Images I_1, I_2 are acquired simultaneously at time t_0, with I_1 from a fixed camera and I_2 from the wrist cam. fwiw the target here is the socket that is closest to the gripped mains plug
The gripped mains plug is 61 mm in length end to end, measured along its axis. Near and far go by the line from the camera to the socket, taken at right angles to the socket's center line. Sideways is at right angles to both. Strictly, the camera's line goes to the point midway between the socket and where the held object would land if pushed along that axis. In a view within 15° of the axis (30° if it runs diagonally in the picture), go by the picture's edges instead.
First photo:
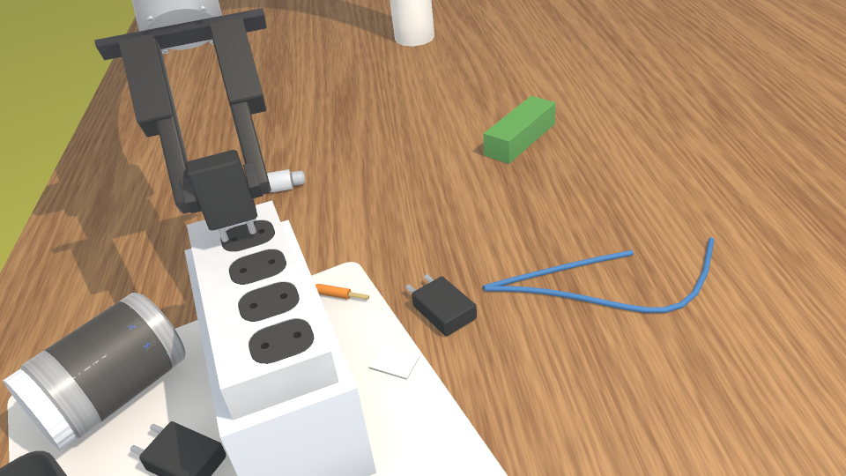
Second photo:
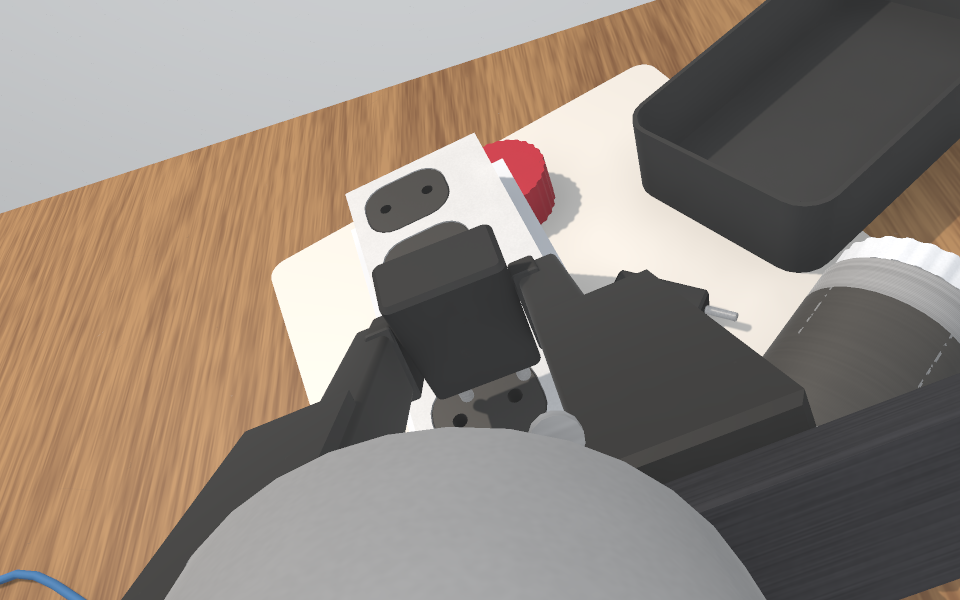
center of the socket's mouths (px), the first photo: (247, 235)
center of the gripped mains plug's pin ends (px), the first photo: (239, 236)
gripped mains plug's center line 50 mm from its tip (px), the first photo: (217, 175)
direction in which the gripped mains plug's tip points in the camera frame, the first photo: [0.11, 0.77, 0.63]
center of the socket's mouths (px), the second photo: (487, 408)
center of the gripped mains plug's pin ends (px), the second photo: (496, 386)
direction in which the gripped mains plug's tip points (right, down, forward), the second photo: [0.27, 0.58, 0.77]
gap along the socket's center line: 3.7 mm
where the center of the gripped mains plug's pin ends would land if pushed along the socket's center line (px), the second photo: (499, 391)
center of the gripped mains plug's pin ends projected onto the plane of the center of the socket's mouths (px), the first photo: (240, 240)

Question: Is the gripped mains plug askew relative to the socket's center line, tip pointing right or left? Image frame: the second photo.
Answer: left

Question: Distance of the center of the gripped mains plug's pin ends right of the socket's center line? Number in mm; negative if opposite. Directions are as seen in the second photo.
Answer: 5.9

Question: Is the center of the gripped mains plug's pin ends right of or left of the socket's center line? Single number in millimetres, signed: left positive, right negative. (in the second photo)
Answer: -5.9

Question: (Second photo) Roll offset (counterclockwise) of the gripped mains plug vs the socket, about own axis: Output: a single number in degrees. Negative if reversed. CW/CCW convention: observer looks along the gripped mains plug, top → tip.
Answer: -3.7

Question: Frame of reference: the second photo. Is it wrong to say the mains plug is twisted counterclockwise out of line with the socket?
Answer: Yes

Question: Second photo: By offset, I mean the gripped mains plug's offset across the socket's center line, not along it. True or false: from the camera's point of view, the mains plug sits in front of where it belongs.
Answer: False

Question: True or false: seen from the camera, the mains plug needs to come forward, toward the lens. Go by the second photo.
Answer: True

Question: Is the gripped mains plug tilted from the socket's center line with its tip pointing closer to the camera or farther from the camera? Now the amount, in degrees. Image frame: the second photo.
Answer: farther, 0.8 deg
